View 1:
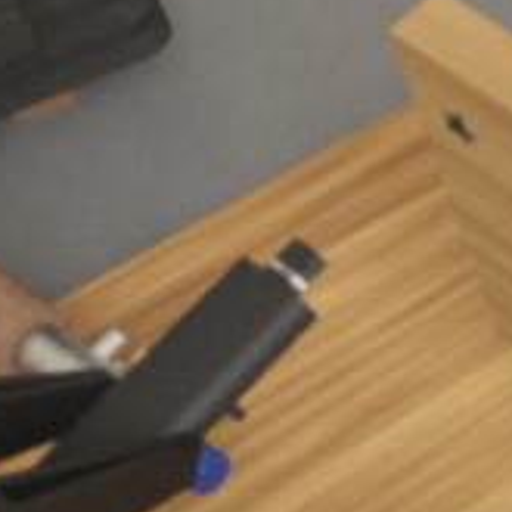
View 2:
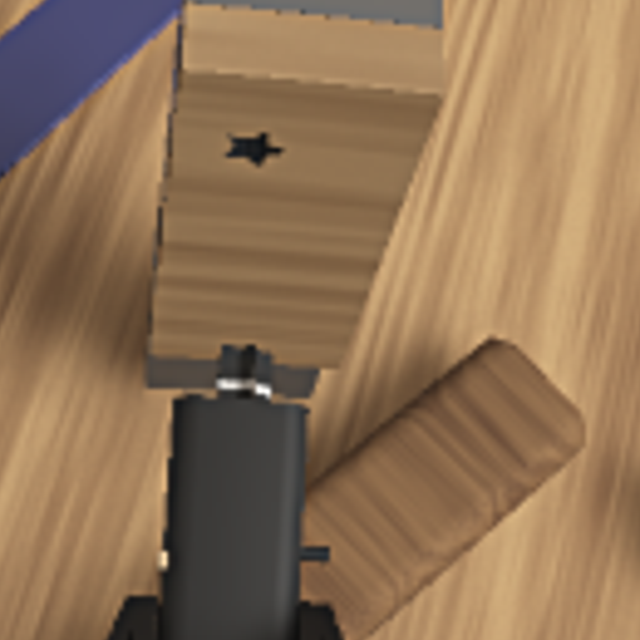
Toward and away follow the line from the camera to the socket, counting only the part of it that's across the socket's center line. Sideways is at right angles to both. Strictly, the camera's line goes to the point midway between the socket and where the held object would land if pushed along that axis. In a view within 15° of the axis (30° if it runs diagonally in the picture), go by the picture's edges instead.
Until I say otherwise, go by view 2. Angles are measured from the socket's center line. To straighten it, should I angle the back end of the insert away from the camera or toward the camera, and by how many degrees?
Toward the camera, 9 degrees
